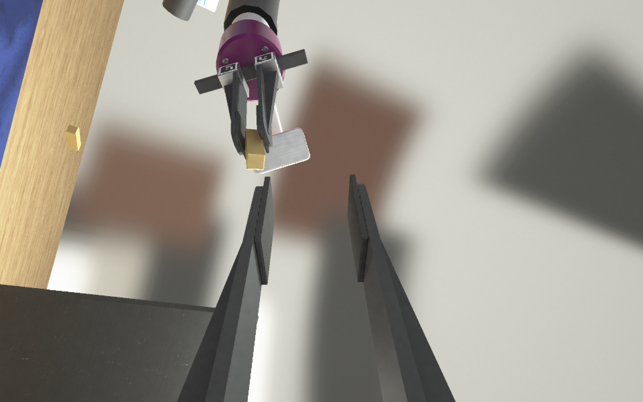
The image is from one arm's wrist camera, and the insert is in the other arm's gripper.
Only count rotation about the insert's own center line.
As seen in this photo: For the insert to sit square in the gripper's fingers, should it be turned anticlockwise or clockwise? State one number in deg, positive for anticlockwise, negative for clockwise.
24
